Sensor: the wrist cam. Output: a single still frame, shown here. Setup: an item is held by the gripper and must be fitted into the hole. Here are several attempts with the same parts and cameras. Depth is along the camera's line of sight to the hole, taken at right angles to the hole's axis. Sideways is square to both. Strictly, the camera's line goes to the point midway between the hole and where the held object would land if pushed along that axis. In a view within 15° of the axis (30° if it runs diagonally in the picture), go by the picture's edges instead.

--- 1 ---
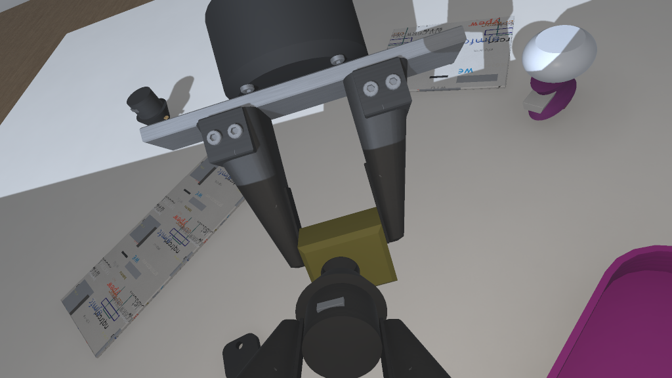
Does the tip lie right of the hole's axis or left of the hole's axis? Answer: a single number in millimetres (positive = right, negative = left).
-0.1

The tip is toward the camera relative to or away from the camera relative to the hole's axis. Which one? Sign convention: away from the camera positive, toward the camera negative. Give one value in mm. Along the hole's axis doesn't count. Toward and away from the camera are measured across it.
0.1

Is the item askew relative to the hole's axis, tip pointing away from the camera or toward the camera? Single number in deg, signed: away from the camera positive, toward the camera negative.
4
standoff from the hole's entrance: 3.2 mm

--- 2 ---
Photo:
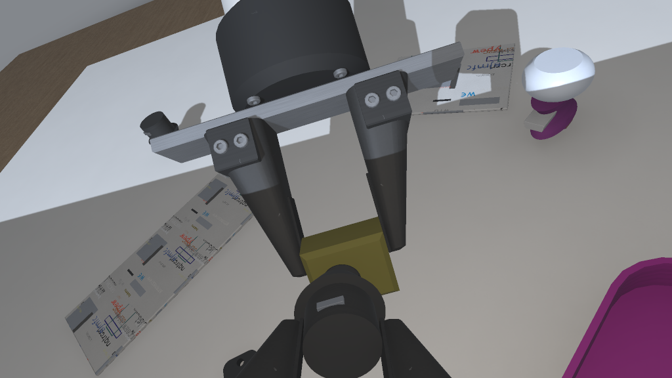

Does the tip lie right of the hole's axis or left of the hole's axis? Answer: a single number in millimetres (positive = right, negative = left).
-1.6

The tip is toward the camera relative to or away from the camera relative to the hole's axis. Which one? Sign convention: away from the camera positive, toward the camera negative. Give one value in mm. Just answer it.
-1.2

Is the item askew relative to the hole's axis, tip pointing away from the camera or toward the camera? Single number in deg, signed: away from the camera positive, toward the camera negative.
1
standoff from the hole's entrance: 1.9 mm

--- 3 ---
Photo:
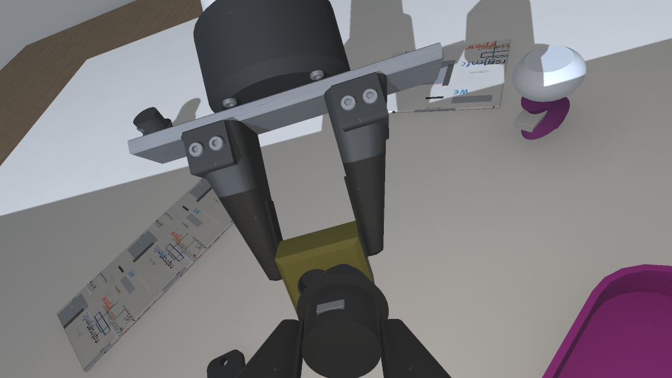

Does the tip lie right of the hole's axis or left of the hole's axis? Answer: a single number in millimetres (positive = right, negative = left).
9.4

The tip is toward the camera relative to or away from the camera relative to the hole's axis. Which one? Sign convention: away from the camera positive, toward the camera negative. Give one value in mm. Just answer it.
-5.6

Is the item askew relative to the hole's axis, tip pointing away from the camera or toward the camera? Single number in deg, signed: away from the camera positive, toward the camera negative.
-4
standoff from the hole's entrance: 0.5 mm

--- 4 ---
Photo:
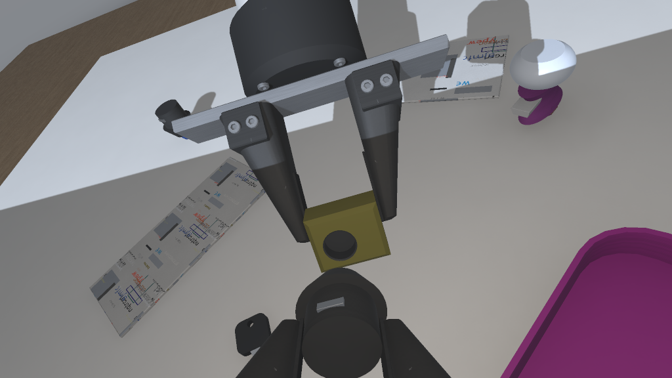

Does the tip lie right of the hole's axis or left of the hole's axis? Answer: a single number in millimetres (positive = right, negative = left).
0.0

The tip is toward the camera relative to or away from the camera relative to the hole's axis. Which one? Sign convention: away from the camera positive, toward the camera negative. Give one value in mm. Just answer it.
0.0

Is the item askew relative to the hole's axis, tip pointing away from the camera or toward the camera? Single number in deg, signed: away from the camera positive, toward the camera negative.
0
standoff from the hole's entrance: 25.2 mm

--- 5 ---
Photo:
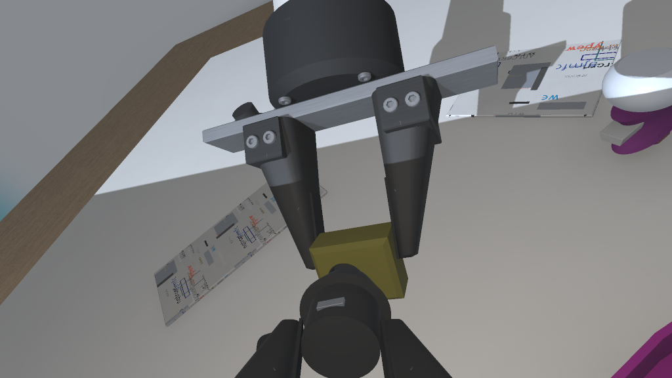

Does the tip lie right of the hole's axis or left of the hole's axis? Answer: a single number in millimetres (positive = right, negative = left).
0.9

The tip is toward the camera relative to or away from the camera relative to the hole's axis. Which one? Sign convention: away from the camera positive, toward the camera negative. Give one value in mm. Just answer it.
-5.1

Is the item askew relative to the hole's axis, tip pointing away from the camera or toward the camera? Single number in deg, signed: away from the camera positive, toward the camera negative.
3
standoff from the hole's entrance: 5.7 mm

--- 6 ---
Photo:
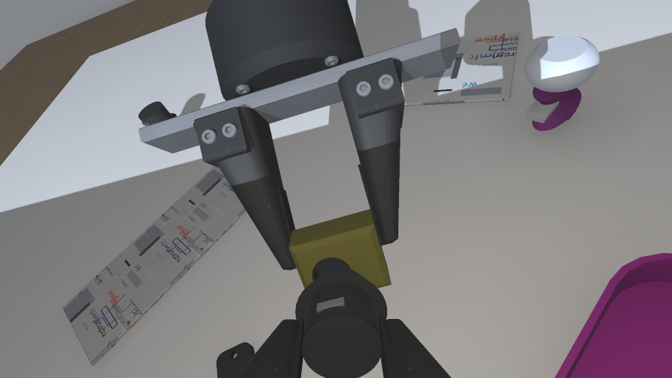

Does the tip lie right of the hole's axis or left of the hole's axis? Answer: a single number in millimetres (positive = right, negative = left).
3.1

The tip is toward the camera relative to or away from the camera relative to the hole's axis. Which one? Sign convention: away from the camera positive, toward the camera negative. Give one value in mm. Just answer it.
1.4

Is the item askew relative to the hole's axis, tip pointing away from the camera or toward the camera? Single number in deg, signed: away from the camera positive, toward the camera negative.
0
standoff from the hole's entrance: 0.2 mm
